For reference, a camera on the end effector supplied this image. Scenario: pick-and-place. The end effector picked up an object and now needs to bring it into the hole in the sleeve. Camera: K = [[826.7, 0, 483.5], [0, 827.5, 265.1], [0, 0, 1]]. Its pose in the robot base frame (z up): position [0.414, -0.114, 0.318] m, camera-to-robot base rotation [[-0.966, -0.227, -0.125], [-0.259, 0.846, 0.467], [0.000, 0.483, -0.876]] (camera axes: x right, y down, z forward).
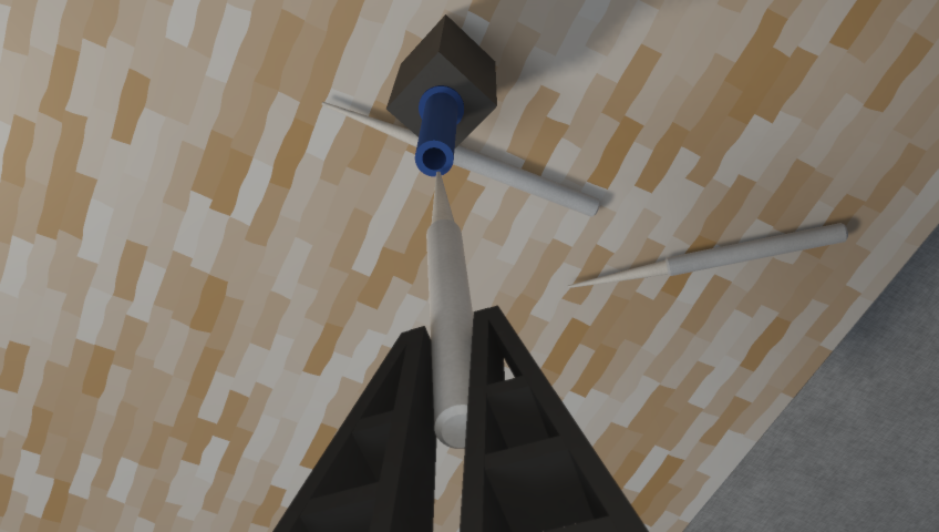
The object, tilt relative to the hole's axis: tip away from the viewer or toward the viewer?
away
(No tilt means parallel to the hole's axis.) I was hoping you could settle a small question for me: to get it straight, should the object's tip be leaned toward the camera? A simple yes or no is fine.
Yes
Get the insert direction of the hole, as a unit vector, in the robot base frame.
[0.00, 0.00, -1.00]
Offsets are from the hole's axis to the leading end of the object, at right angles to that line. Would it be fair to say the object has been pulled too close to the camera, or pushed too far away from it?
pushed
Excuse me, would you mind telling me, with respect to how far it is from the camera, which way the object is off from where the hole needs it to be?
Too far from the camera
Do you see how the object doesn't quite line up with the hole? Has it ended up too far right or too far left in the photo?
It's ended up too far right.
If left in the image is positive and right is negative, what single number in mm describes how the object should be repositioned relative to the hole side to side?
+1.7 mm
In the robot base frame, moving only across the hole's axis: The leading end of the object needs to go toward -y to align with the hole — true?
yes
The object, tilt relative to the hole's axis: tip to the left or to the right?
left
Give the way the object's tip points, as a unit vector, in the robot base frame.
[0.06, 0.08, -0.99]
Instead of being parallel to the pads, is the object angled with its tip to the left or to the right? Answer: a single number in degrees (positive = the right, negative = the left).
-5
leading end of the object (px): (438, 173)
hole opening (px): (434, 158)
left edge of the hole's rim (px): (422, 157)
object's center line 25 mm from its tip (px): (441, 205)
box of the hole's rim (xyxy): [422, 147, 446, 169]
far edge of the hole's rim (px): (432, 169)
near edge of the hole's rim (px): (435, 147)
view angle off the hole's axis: 22°
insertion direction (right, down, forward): [0.00, -0.48, 0.88]
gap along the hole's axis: 1.4 mm
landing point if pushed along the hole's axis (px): (438, 171)
